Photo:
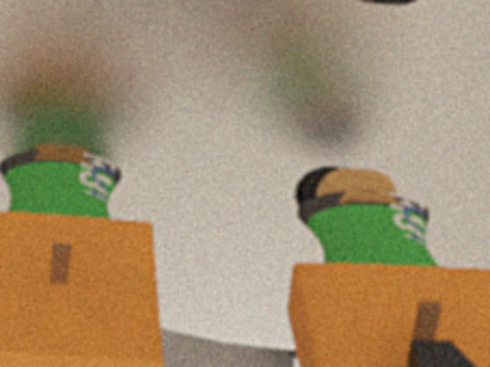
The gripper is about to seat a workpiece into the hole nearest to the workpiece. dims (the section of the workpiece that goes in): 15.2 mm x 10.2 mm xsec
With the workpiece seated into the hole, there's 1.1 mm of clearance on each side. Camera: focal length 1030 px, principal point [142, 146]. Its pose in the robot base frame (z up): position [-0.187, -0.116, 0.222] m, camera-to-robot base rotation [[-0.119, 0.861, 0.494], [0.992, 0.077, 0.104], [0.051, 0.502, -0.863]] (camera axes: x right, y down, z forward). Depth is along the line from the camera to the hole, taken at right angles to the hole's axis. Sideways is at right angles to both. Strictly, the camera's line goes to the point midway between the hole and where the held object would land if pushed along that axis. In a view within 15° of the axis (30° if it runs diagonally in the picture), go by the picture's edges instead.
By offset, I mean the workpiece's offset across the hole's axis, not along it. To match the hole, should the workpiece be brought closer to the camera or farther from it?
Farther
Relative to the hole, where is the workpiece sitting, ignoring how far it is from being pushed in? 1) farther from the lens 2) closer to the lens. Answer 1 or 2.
2
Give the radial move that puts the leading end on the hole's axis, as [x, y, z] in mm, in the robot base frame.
[7.7, 0.1, 0.0]
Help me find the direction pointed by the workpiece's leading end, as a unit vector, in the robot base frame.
[0.01, 0.05, -1.00]
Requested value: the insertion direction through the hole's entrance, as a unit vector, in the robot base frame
[0.00, 0.00, -1.00]
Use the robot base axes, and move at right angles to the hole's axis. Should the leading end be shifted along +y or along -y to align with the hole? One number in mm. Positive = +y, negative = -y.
0.1
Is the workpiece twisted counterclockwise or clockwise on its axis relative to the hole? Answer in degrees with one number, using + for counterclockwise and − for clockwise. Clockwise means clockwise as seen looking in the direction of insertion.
4
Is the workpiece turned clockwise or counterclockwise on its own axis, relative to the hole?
counterclockwise
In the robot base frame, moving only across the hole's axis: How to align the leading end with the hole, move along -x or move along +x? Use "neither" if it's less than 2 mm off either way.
+x
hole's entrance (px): [335, 192]
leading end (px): [354, 189]
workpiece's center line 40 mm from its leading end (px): [399, 320]
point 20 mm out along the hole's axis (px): [357, 249]
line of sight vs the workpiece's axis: 34 degrees
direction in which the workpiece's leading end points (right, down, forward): [0.00, -0.49, 0.87]
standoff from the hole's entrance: 10.6 mm
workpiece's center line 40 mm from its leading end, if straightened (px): [411, 322]
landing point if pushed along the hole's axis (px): [342, 160]
